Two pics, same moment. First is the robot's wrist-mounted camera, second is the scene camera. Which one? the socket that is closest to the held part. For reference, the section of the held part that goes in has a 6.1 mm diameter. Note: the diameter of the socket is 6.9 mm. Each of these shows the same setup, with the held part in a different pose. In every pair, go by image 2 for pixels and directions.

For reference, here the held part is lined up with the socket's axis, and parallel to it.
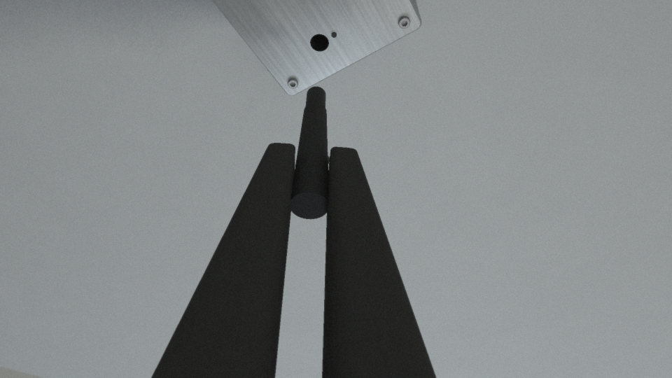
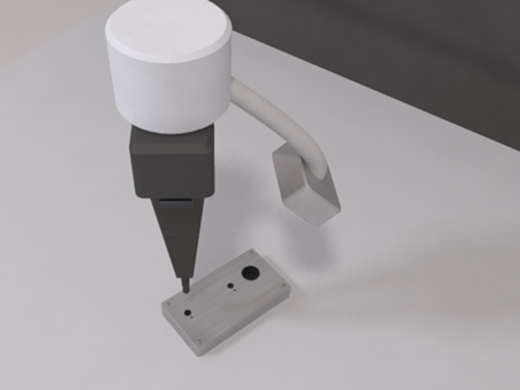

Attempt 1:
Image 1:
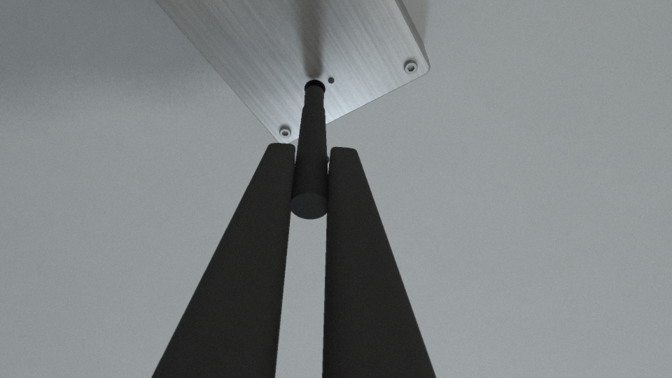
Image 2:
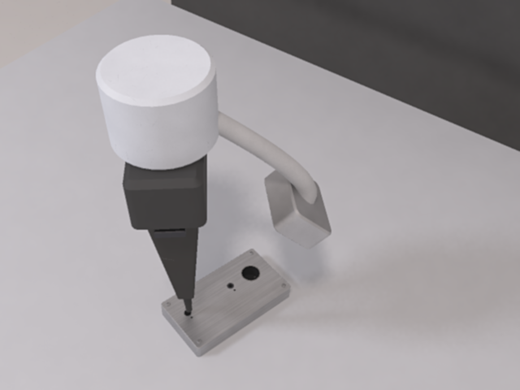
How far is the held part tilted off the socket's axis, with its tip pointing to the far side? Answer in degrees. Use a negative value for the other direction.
0.6

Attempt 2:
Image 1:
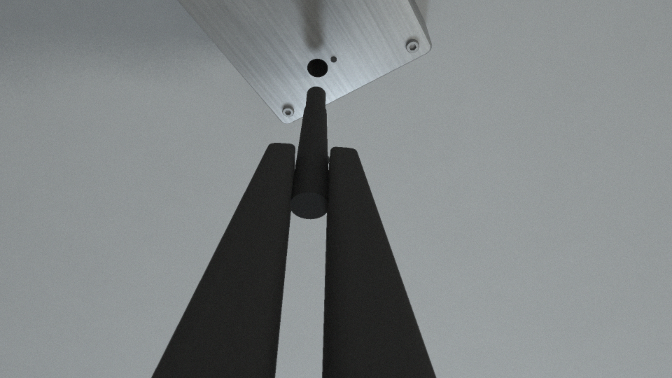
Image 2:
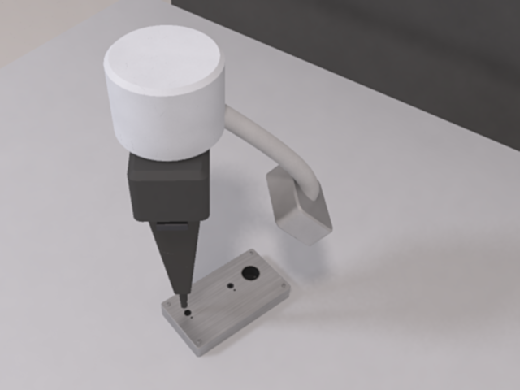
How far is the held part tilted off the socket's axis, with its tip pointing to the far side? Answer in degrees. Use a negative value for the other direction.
-0.1

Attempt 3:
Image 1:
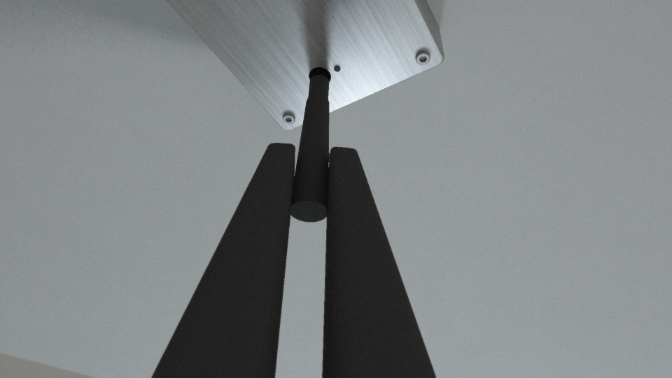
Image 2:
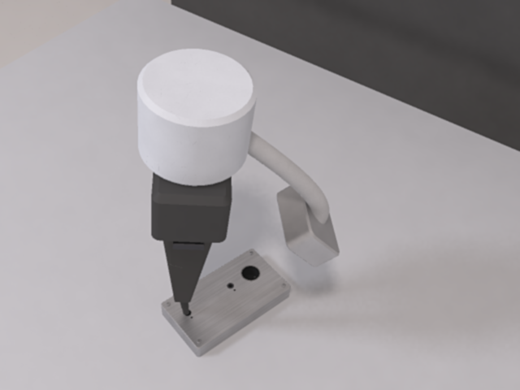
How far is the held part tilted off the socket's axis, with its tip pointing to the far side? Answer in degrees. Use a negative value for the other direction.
1.2

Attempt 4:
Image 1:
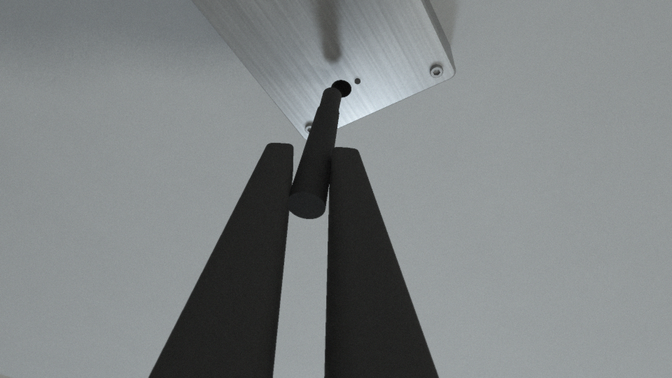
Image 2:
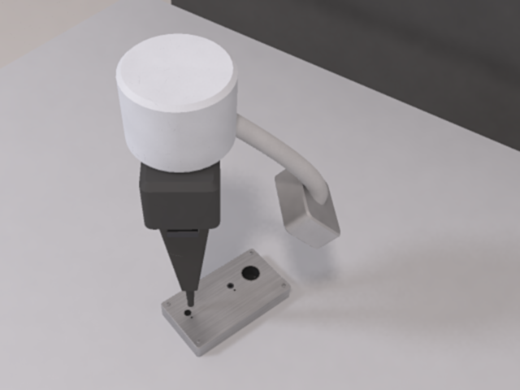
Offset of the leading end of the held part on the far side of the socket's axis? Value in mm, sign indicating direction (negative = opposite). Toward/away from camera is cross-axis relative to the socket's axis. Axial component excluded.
2.4
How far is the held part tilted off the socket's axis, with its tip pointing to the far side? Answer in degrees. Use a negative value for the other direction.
-3.6
